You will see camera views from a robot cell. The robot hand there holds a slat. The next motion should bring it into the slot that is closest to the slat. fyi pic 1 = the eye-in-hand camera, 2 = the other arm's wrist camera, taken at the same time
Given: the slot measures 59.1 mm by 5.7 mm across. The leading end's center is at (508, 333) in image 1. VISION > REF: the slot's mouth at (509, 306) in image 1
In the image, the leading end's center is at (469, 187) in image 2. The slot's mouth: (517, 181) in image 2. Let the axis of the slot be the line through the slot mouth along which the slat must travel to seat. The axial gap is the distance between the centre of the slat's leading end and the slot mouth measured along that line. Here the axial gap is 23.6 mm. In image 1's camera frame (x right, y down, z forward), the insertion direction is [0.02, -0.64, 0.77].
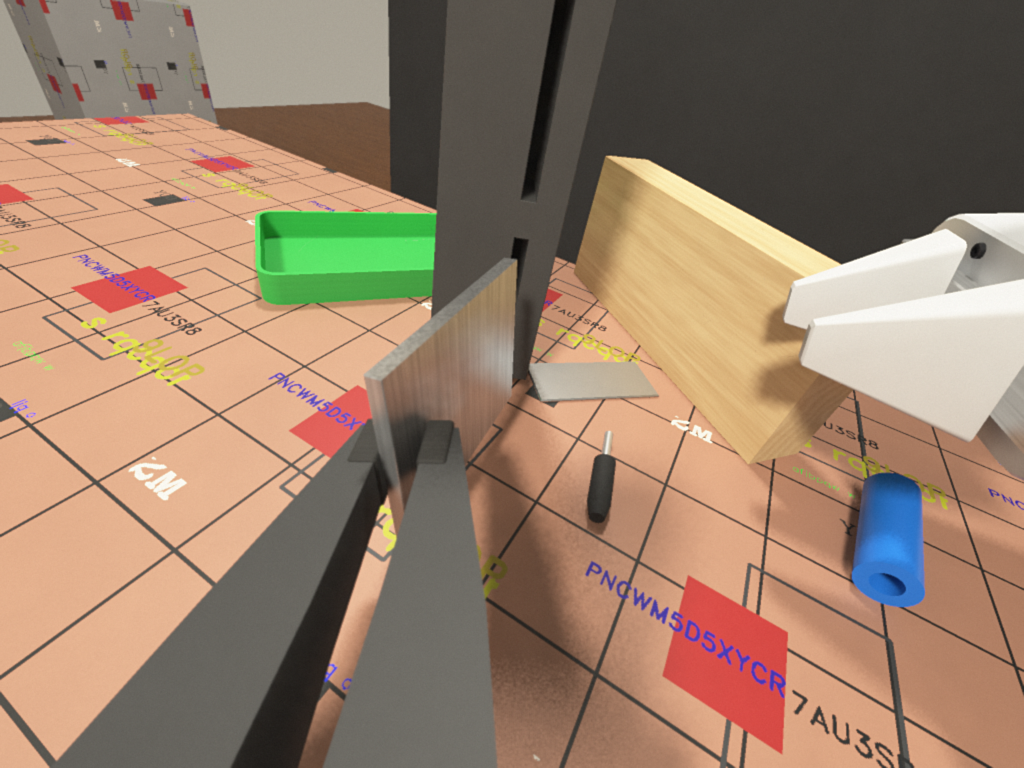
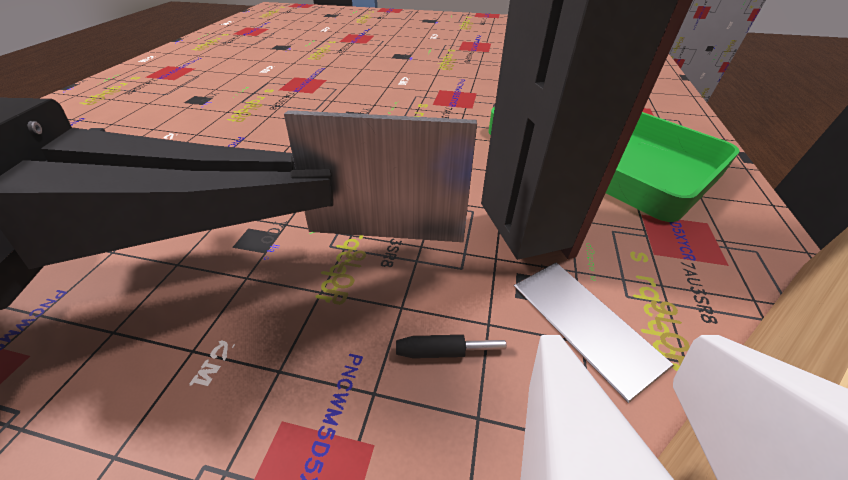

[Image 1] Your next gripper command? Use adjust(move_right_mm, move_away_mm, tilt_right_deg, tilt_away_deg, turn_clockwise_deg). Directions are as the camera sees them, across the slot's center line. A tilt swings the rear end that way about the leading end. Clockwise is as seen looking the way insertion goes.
adjust(-0.2, 1.8, 21, 4, 8)
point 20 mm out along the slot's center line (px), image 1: (507, 332)
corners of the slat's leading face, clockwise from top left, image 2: (476, 119), (477, 123), (463, 242), (463, 236)
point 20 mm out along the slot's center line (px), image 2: (476, 189)
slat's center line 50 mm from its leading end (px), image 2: (358, 180)
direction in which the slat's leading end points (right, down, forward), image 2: [1.00, 0.07, -0.05]
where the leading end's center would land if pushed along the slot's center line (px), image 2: (518, 178)
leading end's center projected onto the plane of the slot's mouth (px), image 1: (509, 302)
